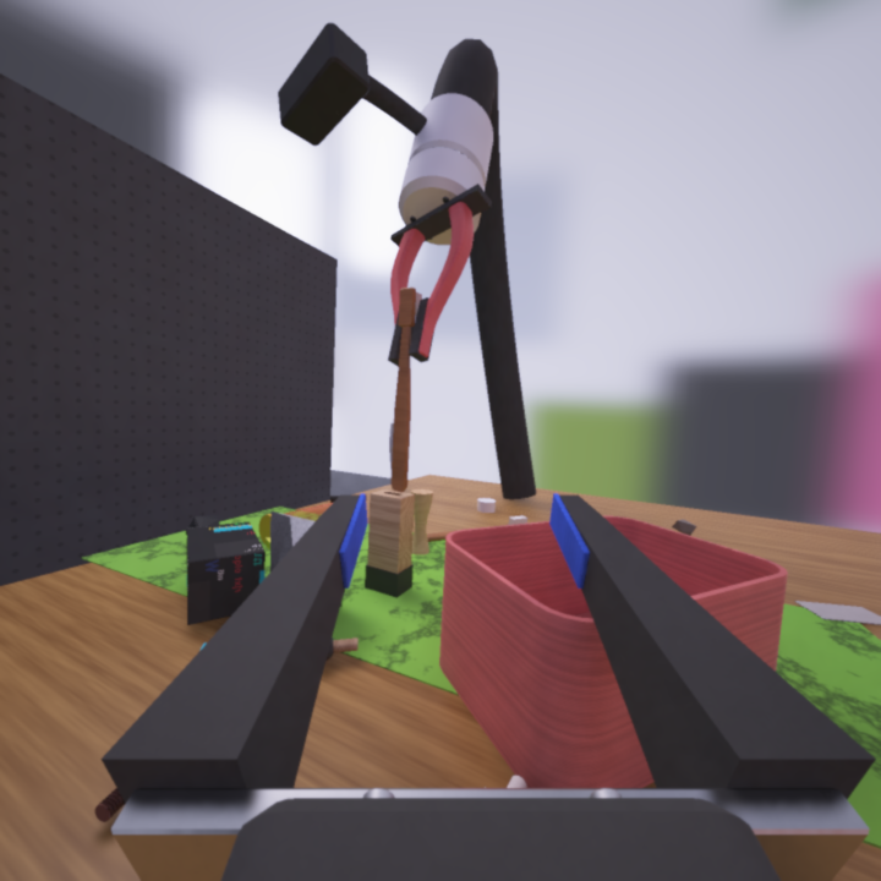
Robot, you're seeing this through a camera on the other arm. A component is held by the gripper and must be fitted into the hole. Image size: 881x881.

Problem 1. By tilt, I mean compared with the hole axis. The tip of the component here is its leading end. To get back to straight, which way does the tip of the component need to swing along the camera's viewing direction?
Toward the camera
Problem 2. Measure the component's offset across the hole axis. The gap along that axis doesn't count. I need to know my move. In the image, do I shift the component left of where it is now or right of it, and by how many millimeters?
Left of it, 4.6 mm
